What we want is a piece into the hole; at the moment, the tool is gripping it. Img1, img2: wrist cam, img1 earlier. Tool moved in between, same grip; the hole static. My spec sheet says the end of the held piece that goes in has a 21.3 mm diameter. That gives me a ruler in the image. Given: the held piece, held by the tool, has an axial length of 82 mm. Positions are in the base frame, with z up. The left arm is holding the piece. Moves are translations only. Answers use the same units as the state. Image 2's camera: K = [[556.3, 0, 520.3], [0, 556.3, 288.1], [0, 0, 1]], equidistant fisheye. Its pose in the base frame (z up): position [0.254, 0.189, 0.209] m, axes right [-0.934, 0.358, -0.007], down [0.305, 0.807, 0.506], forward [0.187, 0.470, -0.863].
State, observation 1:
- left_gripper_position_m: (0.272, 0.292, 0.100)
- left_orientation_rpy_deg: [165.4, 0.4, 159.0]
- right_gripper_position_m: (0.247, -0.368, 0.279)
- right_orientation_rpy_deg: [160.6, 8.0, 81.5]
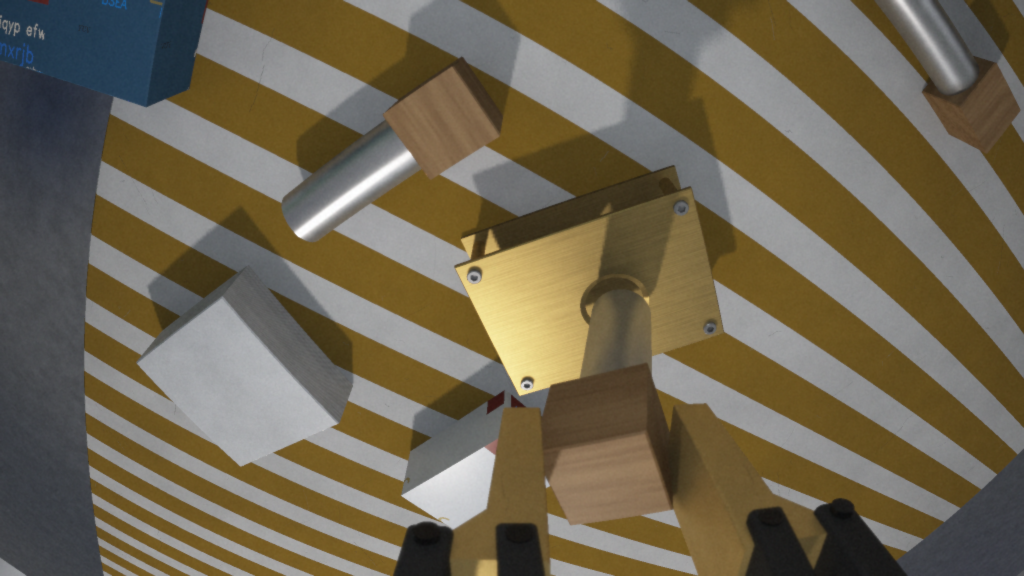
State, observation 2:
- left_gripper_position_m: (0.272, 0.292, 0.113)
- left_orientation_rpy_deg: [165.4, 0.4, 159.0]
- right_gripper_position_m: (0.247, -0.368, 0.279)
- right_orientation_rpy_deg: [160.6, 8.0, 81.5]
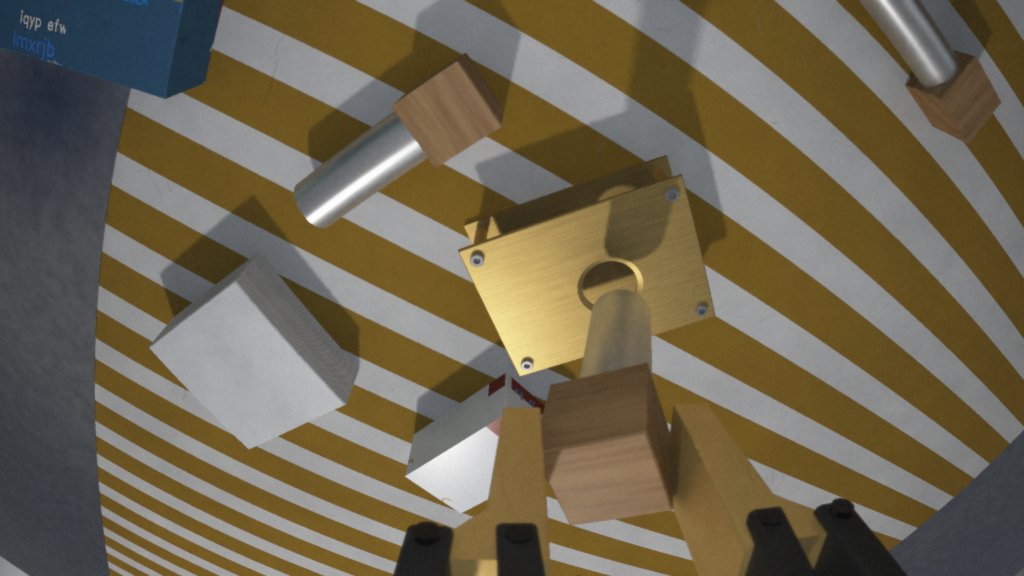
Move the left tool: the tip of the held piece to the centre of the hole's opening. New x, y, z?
(0.273, 0.291, 0.093)
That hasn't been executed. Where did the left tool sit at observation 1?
(0.272, 0.292, 0.100)
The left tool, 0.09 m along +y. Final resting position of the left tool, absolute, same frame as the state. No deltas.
(0.272, 0.382, 0.113)
